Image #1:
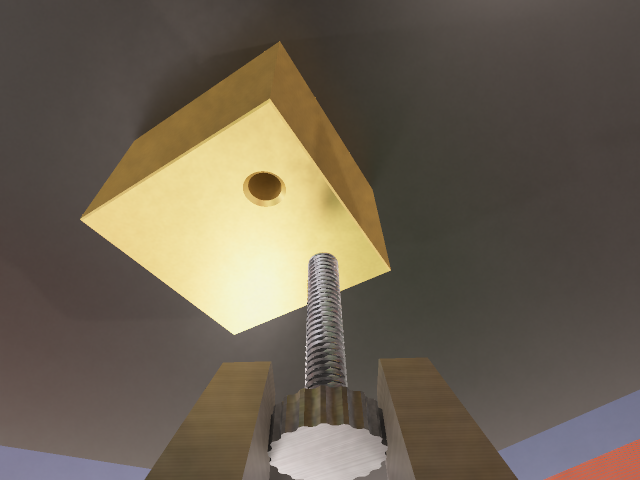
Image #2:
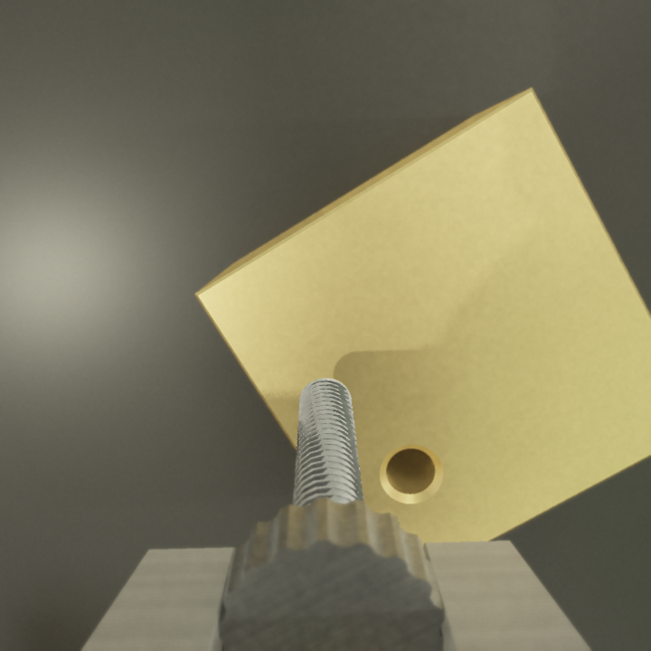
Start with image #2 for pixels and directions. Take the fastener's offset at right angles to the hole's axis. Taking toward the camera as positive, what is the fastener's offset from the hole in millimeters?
13.7 mm
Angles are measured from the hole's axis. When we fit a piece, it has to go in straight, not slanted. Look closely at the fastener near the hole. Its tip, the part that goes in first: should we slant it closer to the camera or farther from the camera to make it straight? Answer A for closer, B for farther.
B
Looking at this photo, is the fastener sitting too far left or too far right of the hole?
It's sitting too far left.
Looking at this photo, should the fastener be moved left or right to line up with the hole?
It should be moved right.
